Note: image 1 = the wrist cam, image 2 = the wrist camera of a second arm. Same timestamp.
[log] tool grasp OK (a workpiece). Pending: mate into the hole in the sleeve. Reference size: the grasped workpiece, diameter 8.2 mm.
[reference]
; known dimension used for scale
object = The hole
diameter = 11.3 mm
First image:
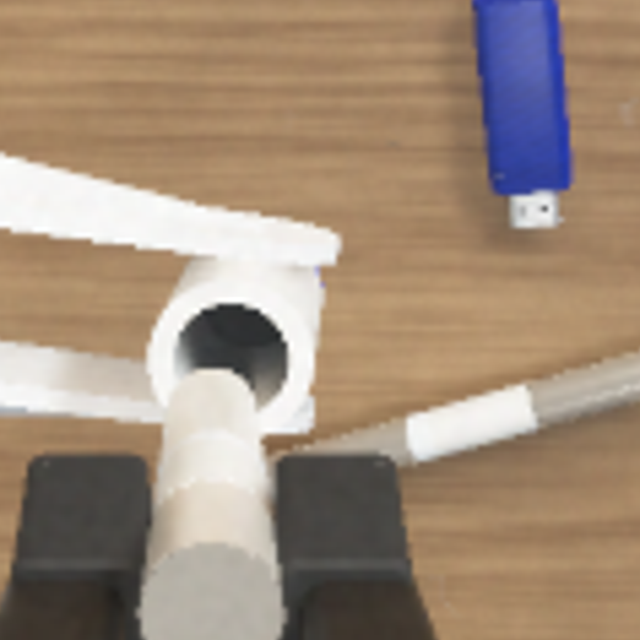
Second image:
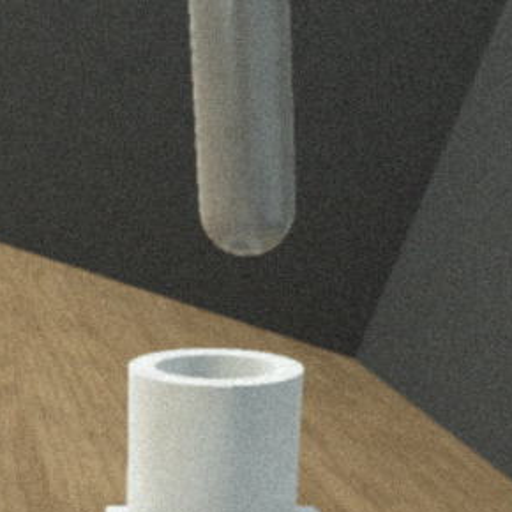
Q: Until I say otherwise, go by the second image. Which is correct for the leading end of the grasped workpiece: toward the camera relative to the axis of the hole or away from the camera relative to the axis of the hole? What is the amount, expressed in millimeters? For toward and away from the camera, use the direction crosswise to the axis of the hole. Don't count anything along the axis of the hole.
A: 0.6 mm toward
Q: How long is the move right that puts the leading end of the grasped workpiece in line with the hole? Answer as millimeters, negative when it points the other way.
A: -2.7
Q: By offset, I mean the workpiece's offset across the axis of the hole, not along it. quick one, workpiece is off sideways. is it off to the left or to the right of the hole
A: to the right
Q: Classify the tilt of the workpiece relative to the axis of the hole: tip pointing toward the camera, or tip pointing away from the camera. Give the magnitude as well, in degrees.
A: 3° toward
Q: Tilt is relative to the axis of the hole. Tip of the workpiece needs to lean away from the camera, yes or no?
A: Yes
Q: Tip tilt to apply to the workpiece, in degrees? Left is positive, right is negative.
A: +4°
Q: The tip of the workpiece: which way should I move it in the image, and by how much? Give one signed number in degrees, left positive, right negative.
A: 4°
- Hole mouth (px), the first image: (231, 361)
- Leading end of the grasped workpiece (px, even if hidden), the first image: (211, 407)
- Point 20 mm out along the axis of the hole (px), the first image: (218, 401)
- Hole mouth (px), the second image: (215, 366)
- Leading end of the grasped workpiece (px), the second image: (249, 254)
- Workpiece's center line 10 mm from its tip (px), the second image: (244, 136)
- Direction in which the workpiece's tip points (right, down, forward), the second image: [0.07, 0.96, 0.26]
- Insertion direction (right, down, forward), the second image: [0.00, 0.95, 0.31]
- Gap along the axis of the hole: 10.2 mm
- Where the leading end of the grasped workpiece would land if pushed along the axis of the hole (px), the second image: (245, 368)
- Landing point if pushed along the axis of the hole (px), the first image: (218, 386)
